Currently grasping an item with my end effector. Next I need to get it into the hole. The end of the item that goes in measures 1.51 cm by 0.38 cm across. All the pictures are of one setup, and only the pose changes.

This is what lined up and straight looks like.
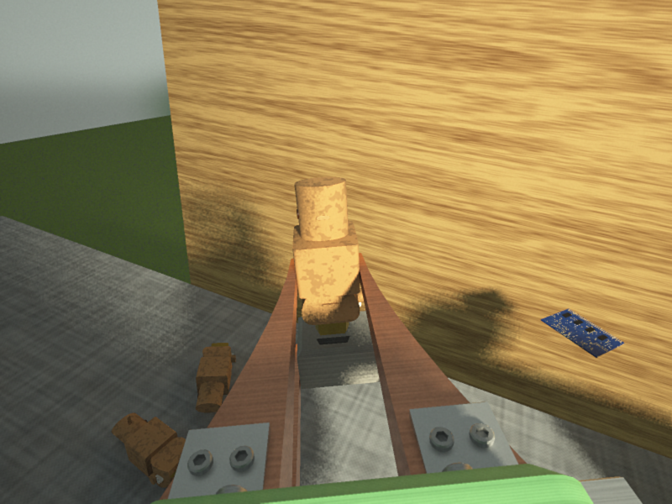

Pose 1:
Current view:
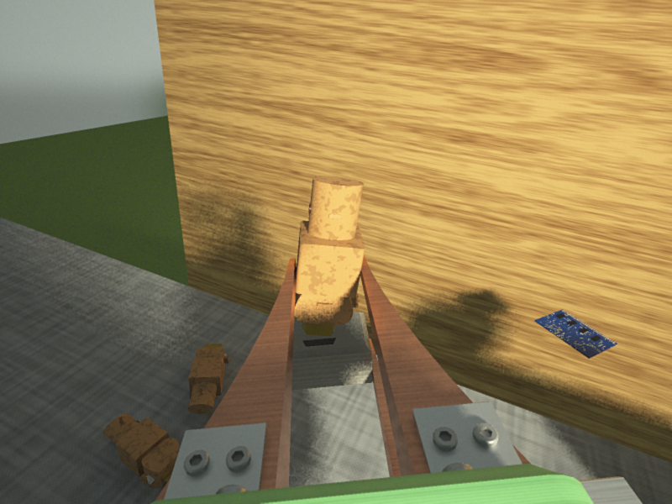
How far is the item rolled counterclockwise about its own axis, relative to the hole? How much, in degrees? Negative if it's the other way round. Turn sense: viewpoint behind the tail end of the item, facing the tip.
0
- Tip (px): x=318, y=333

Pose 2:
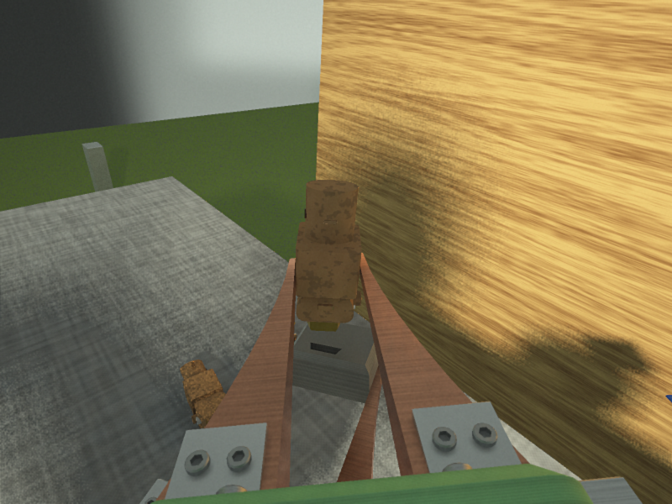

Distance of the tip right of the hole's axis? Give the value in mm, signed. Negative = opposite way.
0.6

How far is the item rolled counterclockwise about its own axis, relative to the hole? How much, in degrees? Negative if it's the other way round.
20
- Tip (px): x=323, y=328

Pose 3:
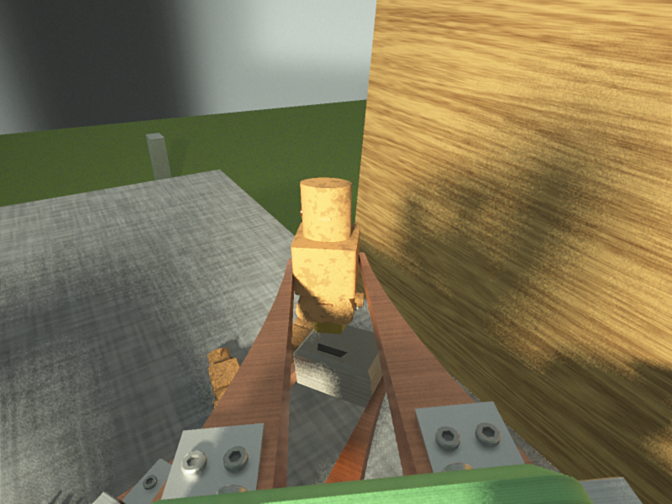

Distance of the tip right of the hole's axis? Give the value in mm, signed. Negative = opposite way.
0.0

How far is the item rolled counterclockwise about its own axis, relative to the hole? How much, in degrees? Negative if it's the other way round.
20
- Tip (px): x=328, y=330

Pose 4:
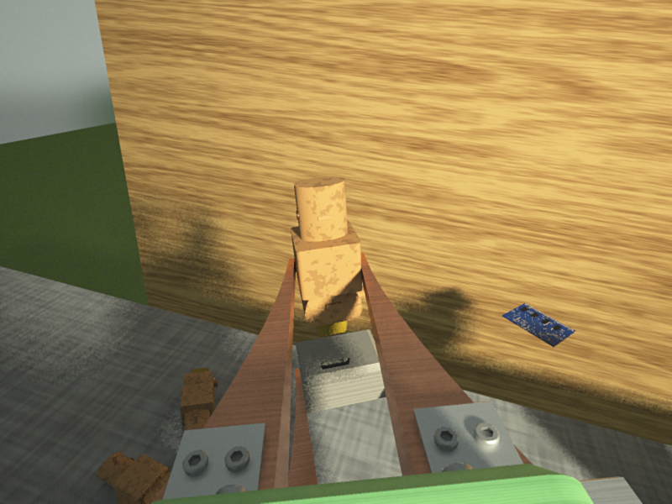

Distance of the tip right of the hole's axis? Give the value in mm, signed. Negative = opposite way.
-0.1

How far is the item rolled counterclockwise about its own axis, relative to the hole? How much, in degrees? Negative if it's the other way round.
0
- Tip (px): x=332, y=331
